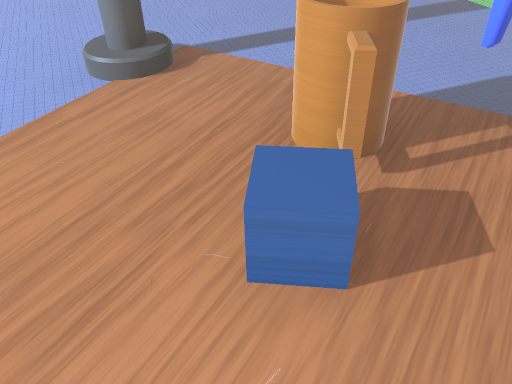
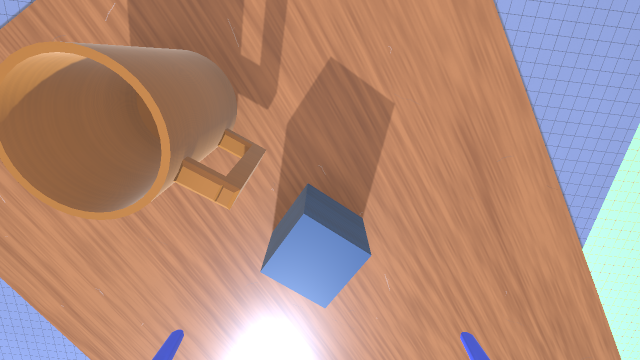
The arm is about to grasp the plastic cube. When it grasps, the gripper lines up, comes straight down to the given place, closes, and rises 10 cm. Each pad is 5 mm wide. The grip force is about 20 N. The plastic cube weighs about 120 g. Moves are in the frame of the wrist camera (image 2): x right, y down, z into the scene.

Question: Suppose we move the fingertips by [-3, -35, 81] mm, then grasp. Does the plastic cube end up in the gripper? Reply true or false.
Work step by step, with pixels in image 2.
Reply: Open fingertips: [231, 218] and [399, 219]
Their height above the table: 41 mm
Way in: clear.
The fingers overlap it by 10 mm from their tips.
They only catch its edge, so the first finger pushes it aside.
Answer: false

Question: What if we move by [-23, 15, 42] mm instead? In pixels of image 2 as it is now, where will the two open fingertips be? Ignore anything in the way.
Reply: [172, 323] and [379, 324]

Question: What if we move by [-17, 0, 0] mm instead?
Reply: [139, 333] and [415, 335]

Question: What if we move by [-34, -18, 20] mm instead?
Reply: [125, 273] and [363, 274]
